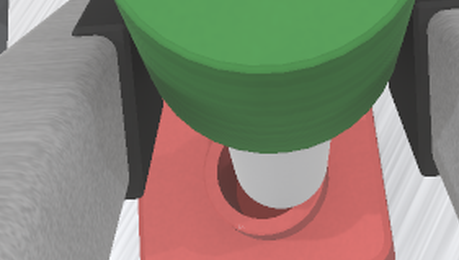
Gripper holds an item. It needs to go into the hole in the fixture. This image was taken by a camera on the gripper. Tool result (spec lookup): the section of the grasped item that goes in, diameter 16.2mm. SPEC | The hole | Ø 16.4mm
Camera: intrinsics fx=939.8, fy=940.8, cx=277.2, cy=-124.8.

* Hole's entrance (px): (263, 169)
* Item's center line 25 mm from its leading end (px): (278, 123)
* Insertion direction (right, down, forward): [0.13, 0.45, 0.88]
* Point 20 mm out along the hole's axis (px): (244, 146)
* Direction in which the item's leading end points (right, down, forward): [0.02, 0.48, 0.88]
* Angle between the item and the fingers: 38 deg
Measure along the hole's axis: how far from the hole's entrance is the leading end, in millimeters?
Can't tell exactly from nearly end-on: roughly 0 to 4 mm. A look from the side would help.
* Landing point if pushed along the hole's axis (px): (281, 160)
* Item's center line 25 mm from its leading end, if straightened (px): (259, 128)
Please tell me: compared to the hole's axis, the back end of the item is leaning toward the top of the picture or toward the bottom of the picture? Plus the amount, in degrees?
1 deg up
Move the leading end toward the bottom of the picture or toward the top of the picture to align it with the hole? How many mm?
1 mm down
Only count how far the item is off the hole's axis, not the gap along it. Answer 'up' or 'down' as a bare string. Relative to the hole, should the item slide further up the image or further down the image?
down
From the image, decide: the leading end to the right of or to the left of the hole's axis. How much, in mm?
3 mm right
